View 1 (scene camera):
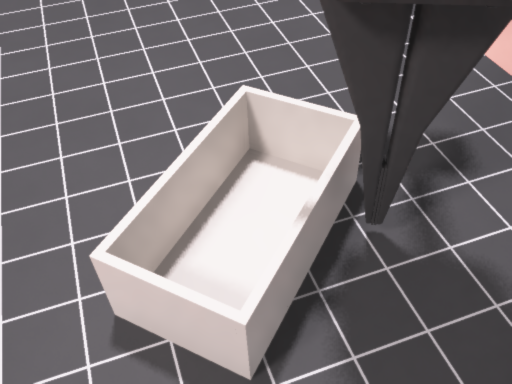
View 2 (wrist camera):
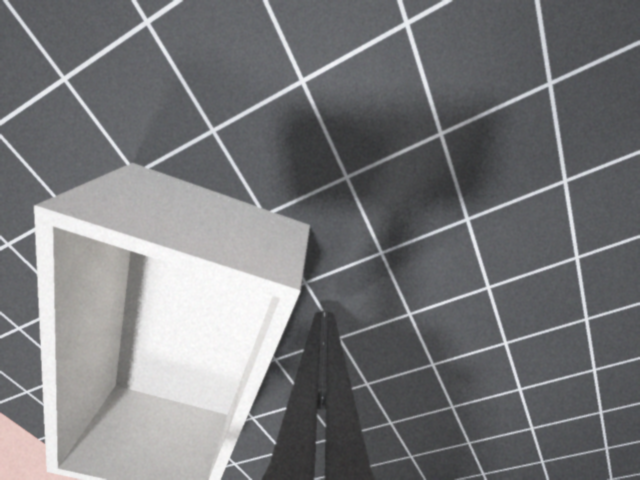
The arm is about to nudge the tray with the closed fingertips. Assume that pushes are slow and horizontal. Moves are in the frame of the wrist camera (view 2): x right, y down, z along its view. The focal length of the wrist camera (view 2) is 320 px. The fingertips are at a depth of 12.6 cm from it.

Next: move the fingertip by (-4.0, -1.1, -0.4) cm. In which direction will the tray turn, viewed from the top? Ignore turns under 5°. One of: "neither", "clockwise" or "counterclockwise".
counterclockwise

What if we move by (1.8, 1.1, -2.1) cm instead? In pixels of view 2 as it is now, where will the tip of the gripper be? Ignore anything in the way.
(378, 367)

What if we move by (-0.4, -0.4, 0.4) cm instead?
(314, 308)

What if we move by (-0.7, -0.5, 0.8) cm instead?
(308, 303)

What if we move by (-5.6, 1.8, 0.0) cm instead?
(182, 364)
